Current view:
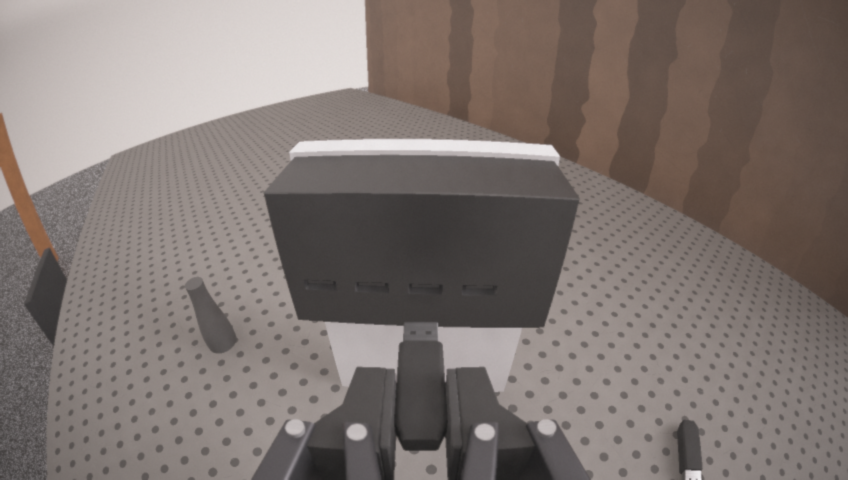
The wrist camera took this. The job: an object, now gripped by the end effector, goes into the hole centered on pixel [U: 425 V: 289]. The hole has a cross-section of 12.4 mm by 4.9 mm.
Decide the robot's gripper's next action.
Tilt the object's tail end 2° left and 7° away from the camera, pivoting on its leading end. Shift the object 0.9 mm right and 10.7 mm towards the camera. Then guide it straight in.

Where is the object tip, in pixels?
(420,326)

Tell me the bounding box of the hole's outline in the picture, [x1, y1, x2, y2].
[407, 283, 443, 294]

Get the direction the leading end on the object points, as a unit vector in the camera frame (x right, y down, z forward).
[0.00, -0.48, 0.88]

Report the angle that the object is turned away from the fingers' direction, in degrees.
0

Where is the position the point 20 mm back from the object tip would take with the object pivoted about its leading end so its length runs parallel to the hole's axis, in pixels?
(417,372)

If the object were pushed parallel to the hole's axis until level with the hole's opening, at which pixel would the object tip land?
(421,310)

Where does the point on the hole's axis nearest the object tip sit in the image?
(424,305)
